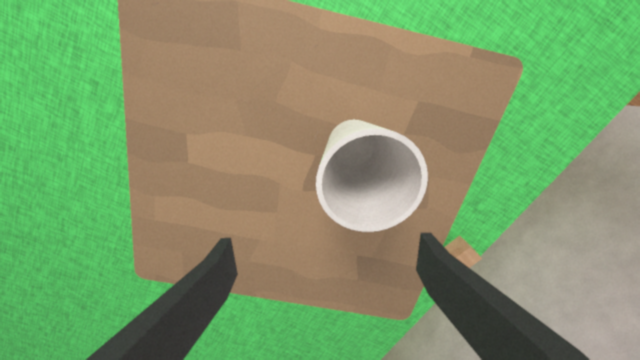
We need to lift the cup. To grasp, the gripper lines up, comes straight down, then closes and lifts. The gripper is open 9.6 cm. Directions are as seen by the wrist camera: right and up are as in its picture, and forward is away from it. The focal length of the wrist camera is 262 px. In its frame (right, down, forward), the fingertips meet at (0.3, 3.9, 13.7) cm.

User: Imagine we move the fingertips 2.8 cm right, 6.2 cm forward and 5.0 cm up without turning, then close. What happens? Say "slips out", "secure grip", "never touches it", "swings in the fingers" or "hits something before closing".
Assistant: secure grip

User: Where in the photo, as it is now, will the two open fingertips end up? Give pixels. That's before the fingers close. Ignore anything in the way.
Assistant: (297, 166) and (423, 163)

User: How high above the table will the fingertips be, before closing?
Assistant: 6.3 cm

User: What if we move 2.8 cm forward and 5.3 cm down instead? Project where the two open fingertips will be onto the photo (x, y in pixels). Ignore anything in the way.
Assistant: (249, 326) and (401, 323)

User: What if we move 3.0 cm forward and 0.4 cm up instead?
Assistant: (250, 236) and (400, 232)
